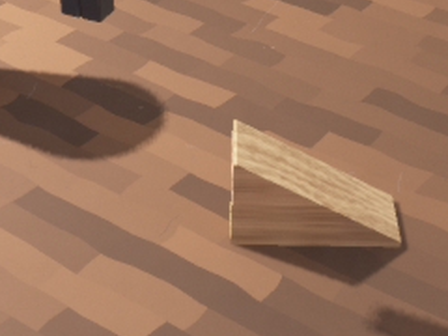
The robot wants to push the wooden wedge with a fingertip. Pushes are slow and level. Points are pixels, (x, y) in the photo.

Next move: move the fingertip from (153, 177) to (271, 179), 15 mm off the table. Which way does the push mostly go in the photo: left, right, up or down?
right

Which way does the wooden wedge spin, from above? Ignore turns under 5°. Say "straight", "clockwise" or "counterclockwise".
clockwise
